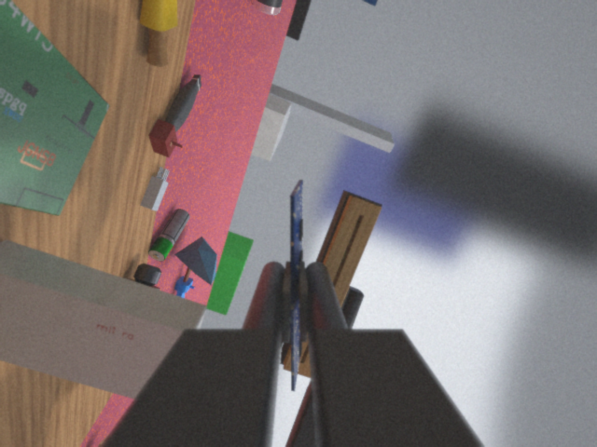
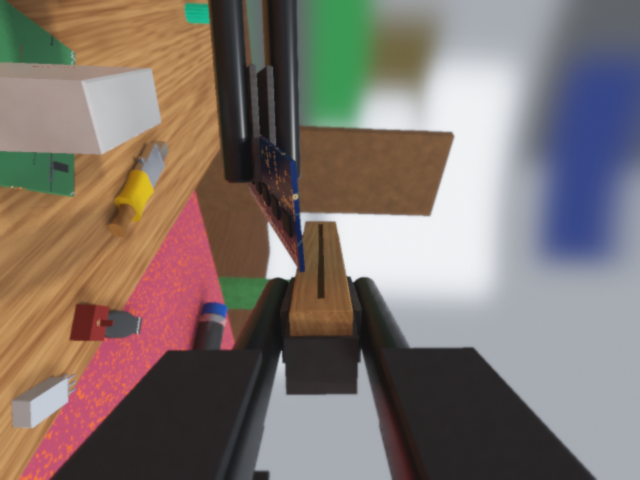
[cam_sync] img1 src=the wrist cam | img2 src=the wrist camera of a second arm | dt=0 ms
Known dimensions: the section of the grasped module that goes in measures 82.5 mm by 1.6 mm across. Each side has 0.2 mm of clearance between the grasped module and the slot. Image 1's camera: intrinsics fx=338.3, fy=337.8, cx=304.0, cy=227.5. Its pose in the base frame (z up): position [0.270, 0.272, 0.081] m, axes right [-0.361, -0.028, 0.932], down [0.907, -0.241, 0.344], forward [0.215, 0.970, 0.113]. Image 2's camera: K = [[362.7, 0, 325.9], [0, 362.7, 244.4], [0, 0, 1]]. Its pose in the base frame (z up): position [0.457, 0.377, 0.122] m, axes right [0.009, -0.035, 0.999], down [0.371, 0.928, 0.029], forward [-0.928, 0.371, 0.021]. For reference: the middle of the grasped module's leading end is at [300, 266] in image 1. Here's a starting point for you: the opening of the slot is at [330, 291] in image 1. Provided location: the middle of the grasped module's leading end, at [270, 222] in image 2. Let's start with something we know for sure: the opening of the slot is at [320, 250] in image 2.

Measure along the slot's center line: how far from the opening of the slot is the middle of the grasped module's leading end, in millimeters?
8.9 mm
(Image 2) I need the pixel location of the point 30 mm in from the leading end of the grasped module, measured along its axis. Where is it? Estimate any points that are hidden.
[260, 144]
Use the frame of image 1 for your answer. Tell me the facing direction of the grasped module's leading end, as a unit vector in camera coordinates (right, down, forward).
[0.08, -0.30, 0.95]
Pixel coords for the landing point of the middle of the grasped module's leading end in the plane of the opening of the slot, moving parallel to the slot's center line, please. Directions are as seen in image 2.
[271, 243]
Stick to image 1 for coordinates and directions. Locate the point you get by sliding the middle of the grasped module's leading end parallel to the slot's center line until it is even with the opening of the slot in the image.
[300, 262]
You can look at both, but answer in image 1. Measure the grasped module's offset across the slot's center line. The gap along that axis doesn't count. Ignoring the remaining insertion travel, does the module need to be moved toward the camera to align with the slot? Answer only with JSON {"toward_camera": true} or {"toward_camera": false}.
{"toward_camera": false}
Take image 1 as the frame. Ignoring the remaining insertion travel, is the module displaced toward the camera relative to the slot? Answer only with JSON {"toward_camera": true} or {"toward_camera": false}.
{"toward_camera": true}
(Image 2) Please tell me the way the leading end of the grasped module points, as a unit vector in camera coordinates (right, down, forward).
[0.05, 0.89, 0.46]
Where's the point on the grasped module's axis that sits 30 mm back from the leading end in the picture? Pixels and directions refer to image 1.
[293, 298]
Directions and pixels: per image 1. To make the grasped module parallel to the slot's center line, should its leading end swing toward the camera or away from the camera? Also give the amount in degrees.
away, 7°
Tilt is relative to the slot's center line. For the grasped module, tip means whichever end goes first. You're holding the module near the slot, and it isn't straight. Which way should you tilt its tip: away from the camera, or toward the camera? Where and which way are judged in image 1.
away
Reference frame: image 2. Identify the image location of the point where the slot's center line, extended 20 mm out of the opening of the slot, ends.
[320, 197]
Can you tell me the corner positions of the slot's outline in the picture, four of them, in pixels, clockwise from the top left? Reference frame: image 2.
[318, 224], [322, 224], [324, 296], [317, 296]
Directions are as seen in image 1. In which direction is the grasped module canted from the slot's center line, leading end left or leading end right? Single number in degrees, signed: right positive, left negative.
+8
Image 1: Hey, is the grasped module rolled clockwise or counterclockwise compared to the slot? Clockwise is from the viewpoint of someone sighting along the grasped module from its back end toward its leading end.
counterclockwise
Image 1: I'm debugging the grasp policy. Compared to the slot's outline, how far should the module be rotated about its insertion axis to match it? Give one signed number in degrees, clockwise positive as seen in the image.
20°
